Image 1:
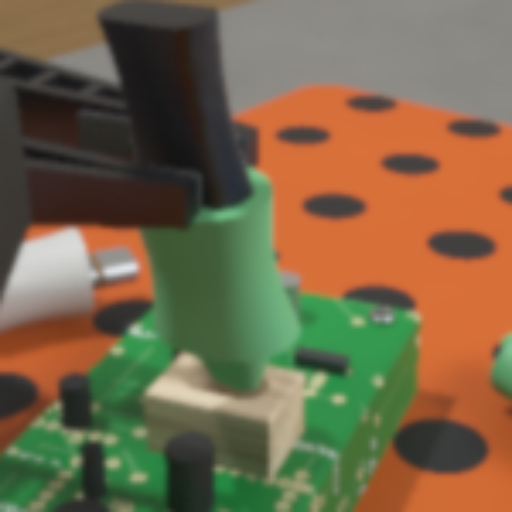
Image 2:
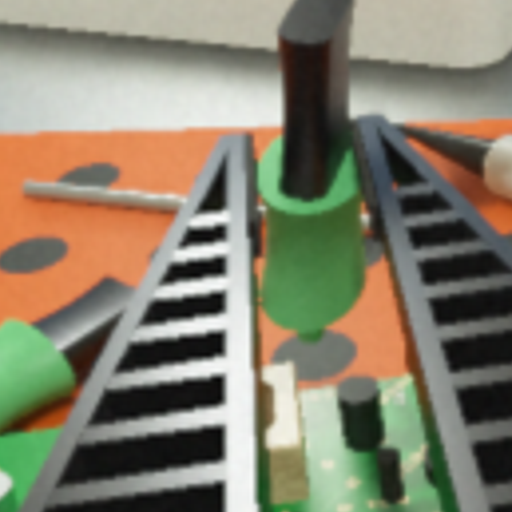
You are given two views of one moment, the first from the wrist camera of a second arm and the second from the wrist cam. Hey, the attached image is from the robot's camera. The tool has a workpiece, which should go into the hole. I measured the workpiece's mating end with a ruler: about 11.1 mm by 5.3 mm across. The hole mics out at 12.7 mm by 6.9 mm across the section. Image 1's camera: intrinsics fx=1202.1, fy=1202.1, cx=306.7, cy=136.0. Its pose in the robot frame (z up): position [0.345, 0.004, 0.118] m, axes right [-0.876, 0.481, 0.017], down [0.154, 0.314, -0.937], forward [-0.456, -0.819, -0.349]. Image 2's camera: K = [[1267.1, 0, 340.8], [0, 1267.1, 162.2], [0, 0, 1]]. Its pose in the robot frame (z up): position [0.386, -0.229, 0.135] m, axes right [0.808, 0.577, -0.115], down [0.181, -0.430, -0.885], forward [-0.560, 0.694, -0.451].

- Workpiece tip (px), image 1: [237, 379]
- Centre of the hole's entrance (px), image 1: [226, 381]
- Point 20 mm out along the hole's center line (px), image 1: [225, 252]
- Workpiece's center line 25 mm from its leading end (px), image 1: [199, 209]
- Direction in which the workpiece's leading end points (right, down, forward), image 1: [0.16, 0.90, 0.41]
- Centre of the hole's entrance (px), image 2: [251, 407]
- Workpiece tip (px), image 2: [313, 326]
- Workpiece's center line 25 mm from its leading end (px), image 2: [315, 181]
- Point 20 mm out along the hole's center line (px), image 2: [229, 286]
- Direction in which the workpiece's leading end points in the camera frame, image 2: [-0.02, 0.83, 0.56]
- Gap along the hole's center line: 7.6 mm
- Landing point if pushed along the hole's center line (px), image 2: [320, 370]
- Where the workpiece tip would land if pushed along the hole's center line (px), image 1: [237, 430]
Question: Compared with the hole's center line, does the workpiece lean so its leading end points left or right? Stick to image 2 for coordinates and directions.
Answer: Left
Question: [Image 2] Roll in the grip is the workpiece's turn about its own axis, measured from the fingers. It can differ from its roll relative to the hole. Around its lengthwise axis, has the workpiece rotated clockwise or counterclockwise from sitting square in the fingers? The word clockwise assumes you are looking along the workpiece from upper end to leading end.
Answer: Clockwise
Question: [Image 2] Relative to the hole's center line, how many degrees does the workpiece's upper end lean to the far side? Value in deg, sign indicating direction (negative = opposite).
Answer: -8.4
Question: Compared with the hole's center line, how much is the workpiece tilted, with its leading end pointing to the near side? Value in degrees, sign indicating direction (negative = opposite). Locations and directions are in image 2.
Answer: -8.4
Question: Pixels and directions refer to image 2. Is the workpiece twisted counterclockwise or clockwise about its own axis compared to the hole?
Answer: Clockwise
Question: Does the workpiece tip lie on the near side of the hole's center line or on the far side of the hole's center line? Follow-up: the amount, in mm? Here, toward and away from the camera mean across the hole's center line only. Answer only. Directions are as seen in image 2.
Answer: 5.6 mm to the far side
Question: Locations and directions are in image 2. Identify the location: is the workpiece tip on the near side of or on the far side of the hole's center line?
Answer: Far side
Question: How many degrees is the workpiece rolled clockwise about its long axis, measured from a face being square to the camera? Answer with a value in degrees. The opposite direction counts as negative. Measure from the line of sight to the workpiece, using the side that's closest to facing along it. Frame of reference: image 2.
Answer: +14.6
